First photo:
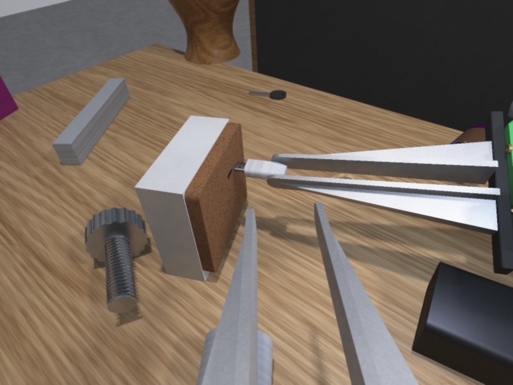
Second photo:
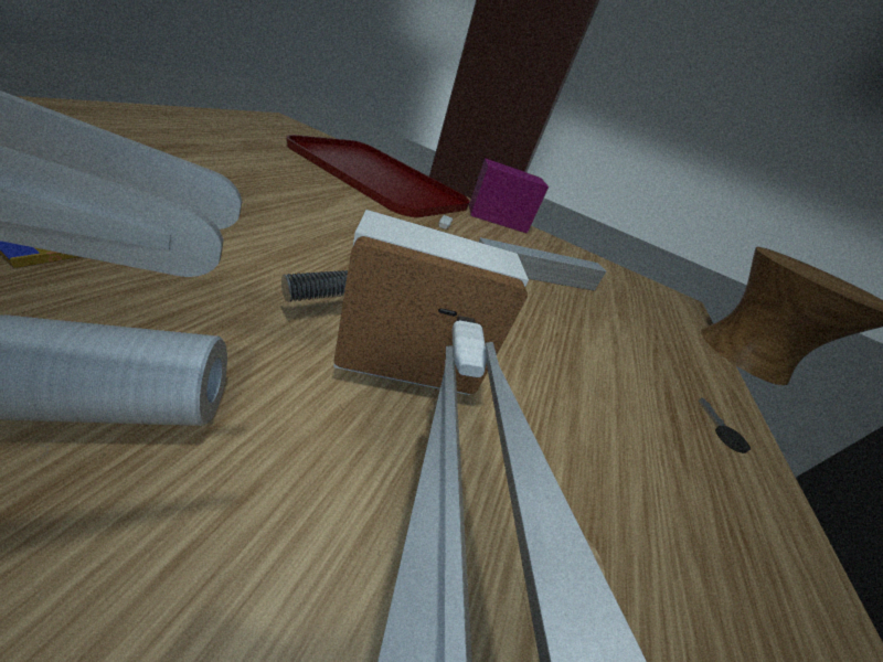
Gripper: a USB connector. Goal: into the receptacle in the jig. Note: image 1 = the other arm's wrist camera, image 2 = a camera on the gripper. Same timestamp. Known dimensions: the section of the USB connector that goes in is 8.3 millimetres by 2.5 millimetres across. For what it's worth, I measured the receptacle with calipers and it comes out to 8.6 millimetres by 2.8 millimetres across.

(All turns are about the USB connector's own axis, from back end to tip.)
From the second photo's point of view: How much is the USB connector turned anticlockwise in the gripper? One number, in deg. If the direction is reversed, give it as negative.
-20

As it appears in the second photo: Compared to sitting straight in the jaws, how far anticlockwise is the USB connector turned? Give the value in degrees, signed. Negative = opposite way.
-20

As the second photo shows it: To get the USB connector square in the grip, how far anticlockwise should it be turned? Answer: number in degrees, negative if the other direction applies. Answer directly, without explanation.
+20

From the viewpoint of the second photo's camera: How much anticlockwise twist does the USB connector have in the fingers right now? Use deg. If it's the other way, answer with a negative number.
-20
